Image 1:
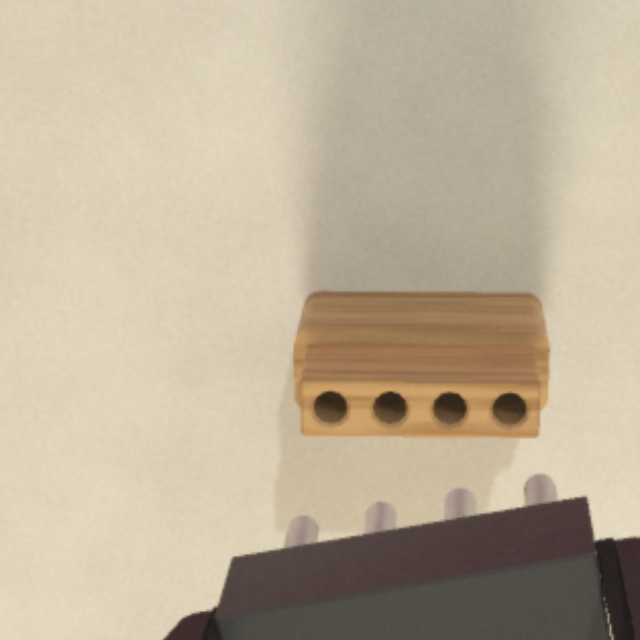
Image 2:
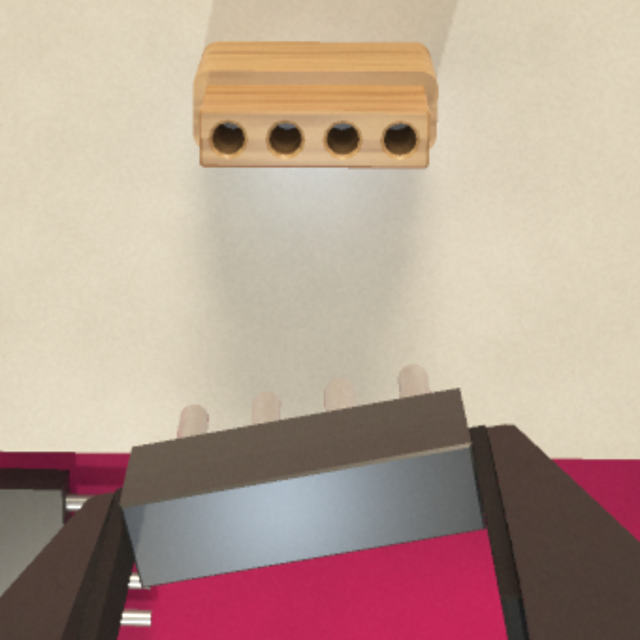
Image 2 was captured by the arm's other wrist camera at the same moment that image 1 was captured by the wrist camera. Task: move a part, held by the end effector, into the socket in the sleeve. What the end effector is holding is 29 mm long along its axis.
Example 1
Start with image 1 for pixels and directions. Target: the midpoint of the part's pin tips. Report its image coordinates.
(420, 509)
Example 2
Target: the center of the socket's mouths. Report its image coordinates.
(419, 409)
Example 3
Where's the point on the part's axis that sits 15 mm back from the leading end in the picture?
(417, 569)
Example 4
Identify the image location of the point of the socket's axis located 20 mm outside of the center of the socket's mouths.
(418, 460)
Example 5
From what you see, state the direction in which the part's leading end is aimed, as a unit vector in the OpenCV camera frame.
[0.06, -0.38, 0.92]
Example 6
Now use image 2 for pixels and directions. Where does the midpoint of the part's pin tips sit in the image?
(302, 397)
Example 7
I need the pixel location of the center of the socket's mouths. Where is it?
(314, 140)
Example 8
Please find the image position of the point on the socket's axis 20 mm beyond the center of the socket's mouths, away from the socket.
(313, 179)
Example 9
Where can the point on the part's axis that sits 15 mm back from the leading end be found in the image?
(302, 455)
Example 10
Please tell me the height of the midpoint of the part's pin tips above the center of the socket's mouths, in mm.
65.7
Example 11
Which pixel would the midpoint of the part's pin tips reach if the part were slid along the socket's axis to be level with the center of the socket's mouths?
(308, 218)
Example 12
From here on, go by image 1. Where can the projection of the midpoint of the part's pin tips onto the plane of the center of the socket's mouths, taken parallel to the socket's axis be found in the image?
(425, 326)
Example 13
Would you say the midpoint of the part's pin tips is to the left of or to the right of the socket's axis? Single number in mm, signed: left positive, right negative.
-0.4
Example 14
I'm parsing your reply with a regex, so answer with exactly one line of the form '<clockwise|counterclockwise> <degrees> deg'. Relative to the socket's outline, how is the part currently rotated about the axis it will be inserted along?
counterclockwise 12 deg
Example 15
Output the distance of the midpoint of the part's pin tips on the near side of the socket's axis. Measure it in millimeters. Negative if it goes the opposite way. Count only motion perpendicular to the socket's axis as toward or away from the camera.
+11.4
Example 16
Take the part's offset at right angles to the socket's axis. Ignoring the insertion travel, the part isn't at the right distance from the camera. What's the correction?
Move it farther from the camera.
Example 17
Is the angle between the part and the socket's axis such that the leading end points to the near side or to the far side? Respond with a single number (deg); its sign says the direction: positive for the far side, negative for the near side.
0
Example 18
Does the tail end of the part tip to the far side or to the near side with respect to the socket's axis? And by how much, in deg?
0 deg
